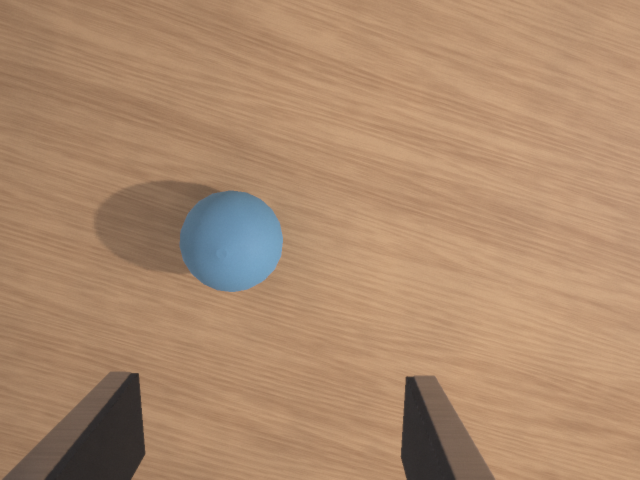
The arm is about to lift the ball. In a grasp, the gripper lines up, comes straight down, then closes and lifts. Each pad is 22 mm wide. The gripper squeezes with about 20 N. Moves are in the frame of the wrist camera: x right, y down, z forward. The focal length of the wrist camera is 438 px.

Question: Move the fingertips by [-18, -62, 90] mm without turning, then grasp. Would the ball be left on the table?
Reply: Yes.

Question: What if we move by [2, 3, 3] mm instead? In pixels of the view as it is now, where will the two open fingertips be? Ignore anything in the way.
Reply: [155, 419] and [408, 422]

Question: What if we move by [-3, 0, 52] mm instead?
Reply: [195, 355] and [368, 357]

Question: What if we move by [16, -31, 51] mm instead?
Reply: [245, 267] and [419, 270]
